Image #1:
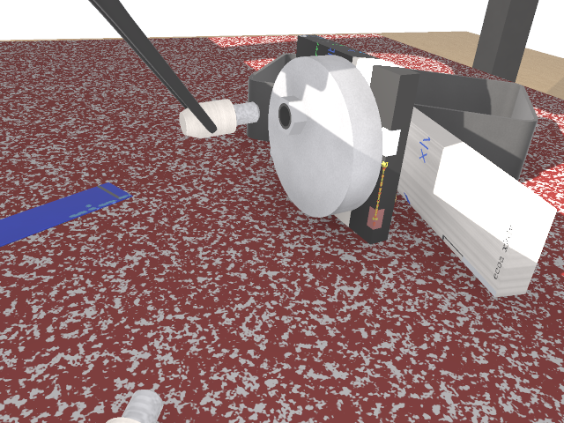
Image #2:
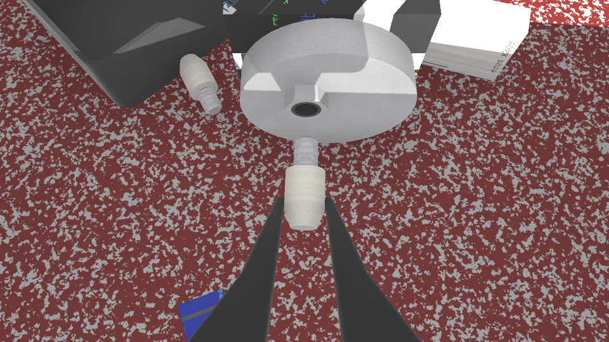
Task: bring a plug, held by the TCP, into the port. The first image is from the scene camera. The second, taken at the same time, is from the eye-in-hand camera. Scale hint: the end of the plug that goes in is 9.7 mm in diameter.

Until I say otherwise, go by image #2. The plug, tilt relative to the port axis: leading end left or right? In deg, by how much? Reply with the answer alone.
2° right
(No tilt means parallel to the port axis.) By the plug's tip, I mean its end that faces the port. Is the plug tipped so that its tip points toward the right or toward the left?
Its tip points toward the right.
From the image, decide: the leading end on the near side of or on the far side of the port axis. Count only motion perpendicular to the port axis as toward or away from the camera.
near side
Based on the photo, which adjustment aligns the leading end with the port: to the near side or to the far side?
far side
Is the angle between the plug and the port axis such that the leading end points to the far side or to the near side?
near side
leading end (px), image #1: [257, 111]
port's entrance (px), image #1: [284, 116]
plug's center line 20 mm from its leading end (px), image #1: [217, 118]
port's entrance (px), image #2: [306, 109]
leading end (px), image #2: [306, 138]
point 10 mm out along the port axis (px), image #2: [306, 130]
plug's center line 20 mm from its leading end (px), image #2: [305, 185]
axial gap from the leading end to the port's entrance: 16 mm
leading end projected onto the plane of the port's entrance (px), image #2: [306, 105]
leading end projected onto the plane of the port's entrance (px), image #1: [285, 108]
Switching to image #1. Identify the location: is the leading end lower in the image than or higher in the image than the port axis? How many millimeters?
4 mm higher
